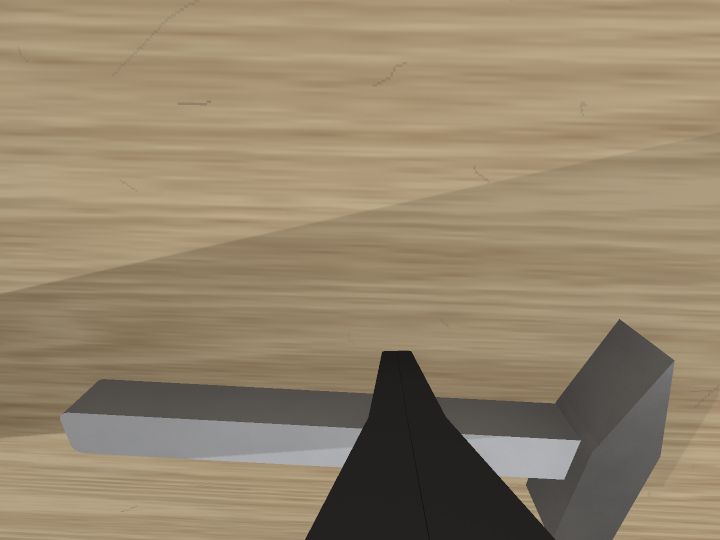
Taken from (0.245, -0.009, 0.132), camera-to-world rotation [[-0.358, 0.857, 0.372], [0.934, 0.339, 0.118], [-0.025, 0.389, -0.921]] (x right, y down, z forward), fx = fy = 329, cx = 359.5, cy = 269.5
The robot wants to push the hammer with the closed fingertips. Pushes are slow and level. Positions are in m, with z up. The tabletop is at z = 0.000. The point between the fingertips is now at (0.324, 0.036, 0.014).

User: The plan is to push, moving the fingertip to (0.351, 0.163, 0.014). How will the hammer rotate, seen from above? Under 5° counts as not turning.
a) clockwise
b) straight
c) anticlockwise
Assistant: b
